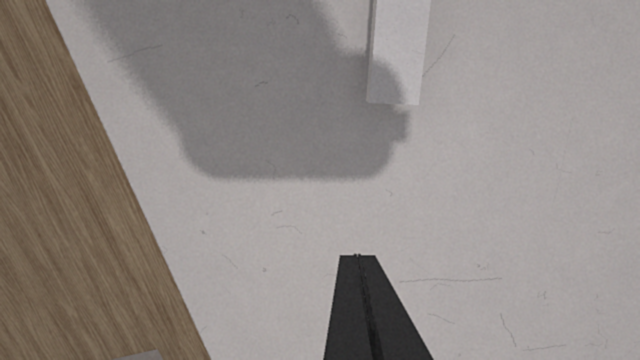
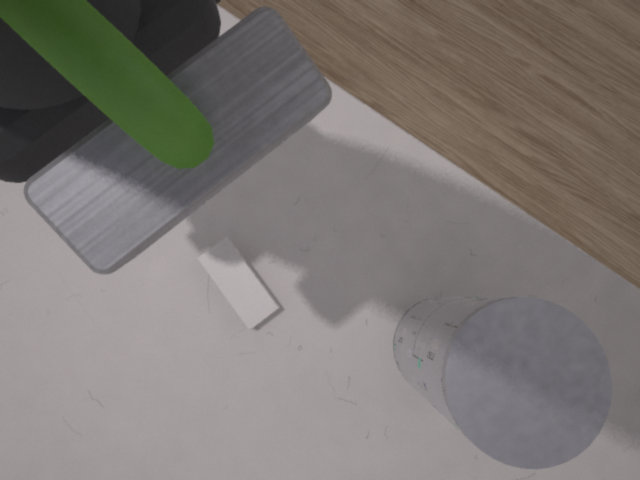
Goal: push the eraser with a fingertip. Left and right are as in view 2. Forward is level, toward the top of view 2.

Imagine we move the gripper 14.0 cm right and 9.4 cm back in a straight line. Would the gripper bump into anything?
Yes.
